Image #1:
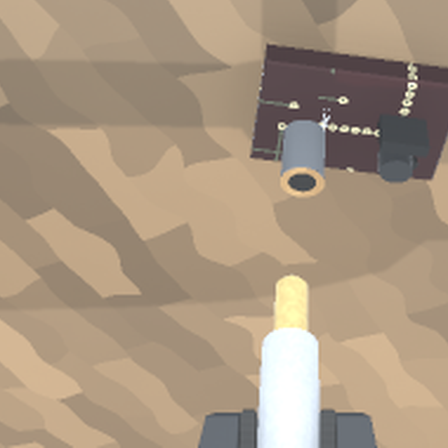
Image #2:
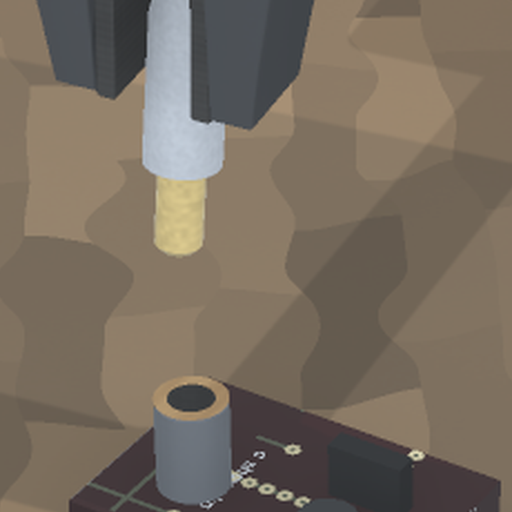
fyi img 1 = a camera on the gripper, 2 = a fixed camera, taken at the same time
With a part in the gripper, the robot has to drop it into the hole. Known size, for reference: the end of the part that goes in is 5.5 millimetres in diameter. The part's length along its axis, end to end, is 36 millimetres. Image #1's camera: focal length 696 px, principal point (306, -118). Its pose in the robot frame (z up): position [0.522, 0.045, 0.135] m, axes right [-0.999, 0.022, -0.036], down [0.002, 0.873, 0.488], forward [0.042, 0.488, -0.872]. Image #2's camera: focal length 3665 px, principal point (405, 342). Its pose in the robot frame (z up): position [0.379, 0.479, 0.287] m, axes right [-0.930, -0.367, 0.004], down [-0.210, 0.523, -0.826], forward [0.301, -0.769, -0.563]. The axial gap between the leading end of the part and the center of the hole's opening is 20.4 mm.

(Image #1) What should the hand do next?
Swing the part's tail end 6° away from the viewer, pivoting on its tip. Shift the part 1.0 mm to the right. Then guide it straight in.
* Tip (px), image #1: (291, 282)
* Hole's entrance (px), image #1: (302, 182)
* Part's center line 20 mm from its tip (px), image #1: (289, 407)
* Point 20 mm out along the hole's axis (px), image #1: (297, 280)
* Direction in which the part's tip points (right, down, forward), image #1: [0.00, -0.40, 0.92]
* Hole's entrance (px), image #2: (191, 398)
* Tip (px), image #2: (178, 248)
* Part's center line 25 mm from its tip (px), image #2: (188, 47)
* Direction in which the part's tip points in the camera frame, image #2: [-0.07, 0.87, 0.50]
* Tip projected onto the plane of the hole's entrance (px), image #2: (183, 396)
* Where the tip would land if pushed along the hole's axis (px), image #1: (297, 182)
